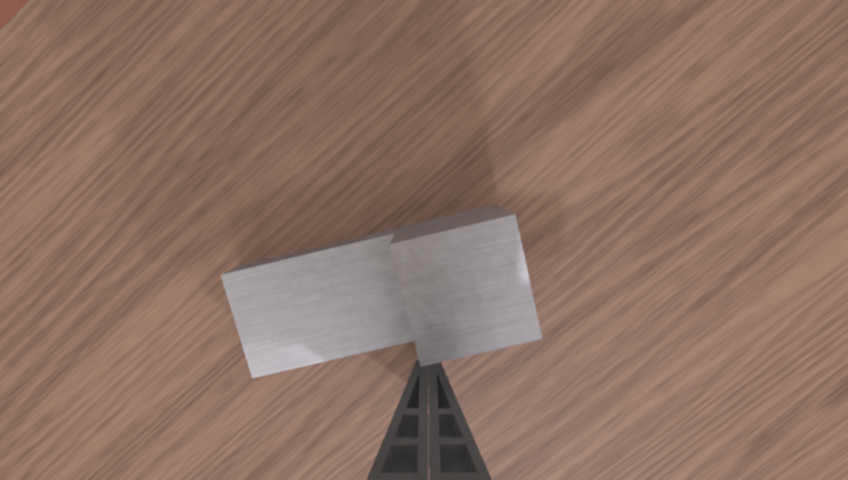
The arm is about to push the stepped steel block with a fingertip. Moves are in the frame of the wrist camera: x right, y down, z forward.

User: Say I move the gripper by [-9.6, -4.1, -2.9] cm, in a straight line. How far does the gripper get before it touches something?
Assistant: About 1.5 cm
